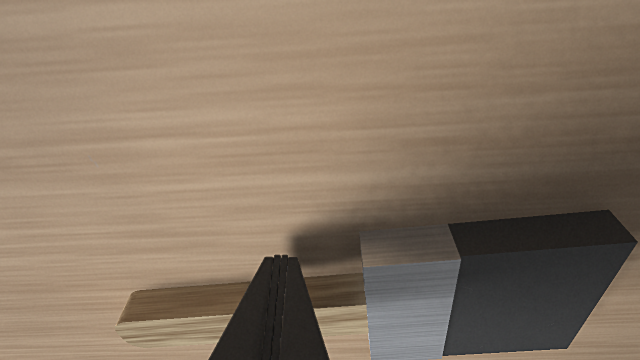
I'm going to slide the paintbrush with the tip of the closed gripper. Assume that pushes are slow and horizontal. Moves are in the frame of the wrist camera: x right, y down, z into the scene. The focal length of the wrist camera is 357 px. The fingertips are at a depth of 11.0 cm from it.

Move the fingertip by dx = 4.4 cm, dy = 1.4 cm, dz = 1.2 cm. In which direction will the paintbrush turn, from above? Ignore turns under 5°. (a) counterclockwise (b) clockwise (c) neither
c

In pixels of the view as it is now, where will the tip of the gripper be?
(415, 304)

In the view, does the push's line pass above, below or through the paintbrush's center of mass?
Through it
